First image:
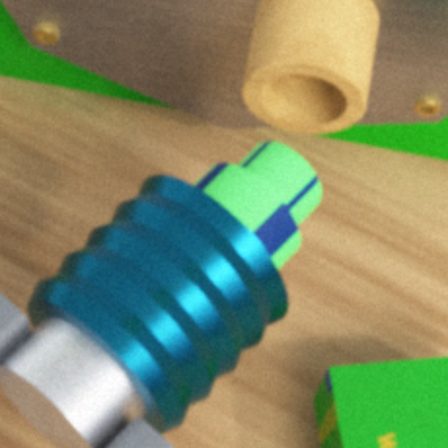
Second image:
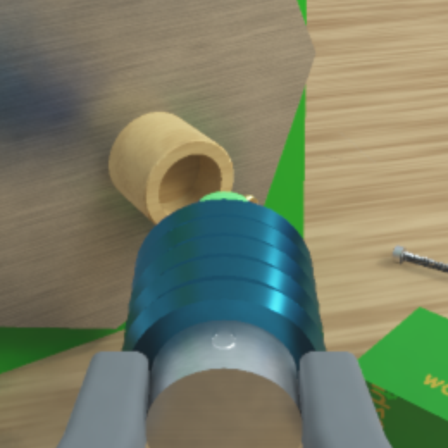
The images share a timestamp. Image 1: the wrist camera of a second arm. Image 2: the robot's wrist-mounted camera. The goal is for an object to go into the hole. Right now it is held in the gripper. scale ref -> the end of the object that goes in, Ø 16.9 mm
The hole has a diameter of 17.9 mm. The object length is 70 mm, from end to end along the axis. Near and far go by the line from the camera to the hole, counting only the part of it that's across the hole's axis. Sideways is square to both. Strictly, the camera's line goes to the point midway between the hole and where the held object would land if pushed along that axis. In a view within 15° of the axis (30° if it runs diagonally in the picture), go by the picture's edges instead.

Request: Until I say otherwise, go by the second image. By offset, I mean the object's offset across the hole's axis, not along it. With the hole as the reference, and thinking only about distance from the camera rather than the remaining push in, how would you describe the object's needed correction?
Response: Closer to the camera
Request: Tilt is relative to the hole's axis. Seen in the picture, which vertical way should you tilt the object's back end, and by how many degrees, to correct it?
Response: Up, 23°
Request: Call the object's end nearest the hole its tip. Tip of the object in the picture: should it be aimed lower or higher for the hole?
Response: lower
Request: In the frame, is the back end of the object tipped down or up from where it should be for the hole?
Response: down
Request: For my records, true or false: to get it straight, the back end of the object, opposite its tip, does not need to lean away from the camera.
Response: False
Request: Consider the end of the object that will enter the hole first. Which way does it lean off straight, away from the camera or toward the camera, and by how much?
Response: Away from the camera, 21°
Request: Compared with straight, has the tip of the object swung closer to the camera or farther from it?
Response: farther
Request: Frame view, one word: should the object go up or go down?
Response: up
